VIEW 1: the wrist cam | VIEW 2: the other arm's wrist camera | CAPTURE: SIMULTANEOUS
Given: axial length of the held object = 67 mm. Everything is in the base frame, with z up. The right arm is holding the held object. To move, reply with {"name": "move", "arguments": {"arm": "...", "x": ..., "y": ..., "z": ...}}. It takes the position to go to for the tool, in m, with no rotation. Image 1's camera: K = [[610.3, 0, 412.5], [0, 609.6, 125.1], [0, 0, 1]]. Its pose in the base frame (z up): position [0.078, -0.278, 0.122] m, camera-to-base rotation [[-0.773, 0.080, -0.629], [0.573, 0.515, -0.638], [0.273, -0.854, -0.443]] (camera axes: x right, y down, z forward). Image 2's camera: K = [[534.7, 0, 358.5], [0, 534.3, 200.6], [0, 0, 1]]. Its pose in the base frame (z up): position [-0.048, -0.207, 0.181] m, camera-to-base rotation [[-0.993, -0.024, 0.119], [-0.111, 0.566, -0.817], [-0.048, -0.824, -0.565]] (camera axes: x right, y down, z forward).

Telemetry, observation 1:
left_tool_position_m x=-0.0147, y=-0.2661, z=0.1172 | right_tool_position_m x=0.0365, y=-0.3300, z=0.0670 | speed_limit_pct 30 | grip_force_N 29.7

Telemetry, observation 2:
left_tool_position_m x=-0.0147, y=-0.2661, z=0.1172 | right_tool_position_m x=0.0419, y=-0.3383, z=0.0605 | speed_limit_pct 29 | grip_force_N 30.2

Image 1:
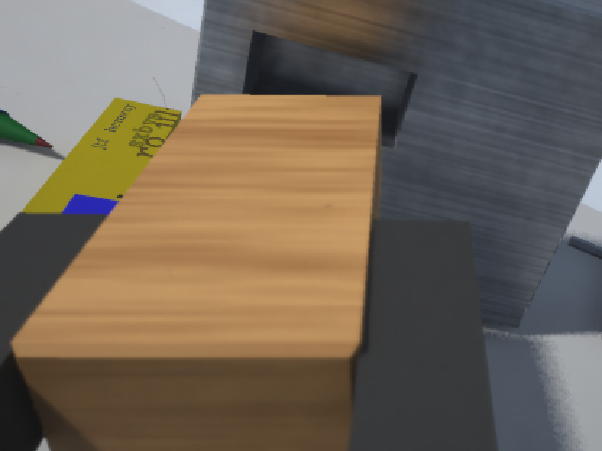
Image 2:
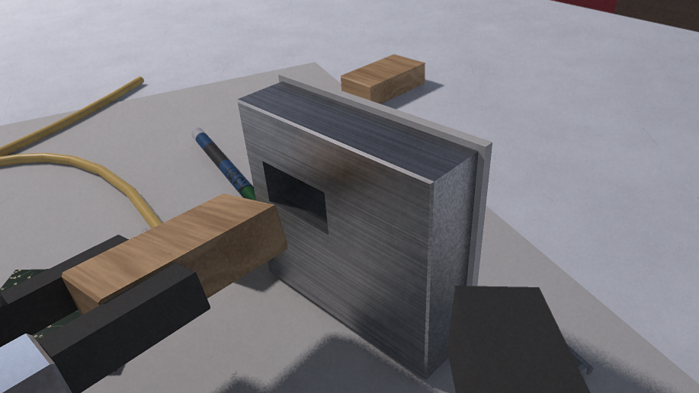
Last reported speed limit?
29%

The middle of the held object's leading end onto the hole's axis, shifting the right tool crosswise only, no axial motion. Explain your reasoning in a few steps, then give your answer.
Now at x=0.0419, y=-0.3383, z=0.0605
Move by x=-0.0030, y=0.0023, z=0.0028
x: 0.0419 - 0.0030 = 0.0389
y: -0.3383 + 0.0023 = -0.3360
z: 0.0605 + 0.0028 = 0.0633
Answer: {"name": "move", "arguments": {"arm": "right", "x": 0.0389, "y": -0.3360, "z": 0.0633}}

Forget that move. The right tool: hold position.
{"name": "move", "arguments": {"arm": "right", "x": 0.0419, "y": -0.3383, "z": 0.0605}}

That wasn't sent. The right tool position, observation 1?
x=0.0365, y=-0.3300, z=0.0670

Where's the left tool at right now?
x=-0.0147, y=-0.2661, z=0.1172
